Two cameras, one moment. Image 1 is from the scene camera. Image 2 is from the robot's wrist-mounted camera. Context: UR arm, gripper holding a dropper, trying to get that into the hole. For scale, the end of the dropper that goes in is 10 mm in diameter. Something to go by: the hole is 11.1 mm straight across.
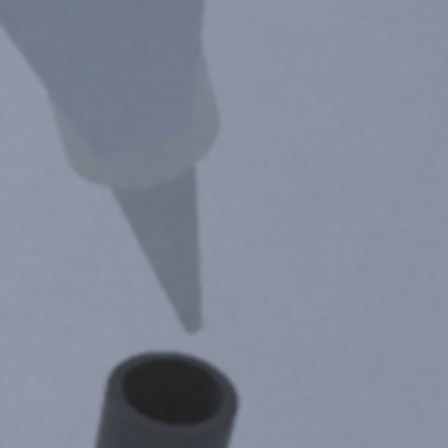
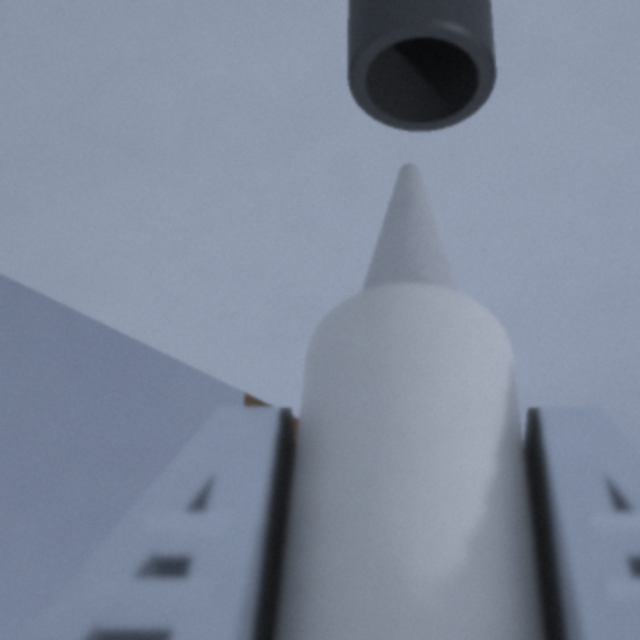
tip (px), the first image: (193, 326)
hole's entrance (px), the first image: (172, 391)
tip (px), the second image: (409, 172)
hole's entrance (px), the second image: (422, 82)
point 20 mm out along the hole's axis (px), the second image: (428, 253)
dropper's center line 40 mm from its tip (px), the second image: (409, 490)
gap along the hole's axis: 10.8 mm
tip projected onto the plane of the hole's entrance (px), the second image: (407, 84)
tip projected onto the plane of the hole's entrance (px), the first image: (177, 400)
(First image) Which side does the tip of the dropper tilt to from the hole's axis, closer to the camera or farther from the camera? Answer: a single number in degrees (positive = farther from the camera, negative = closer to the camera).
8
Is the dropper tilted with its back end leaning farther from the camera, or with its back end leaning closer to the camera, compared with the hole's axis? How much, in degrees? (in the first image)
closer, 8°
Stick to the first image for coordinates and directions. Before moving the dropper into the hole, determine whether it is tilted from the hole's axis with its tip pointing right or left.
right
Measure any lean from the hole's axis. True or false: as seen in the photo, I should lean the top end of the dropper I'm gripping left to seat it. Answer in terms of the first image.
False
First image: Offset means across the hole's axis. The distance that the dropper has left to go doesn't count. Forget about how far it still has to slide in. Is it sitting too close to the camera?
Yes
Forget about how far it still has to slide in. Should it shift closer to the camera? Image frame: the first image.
No
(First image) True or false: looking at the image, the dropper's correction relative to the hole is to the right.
False
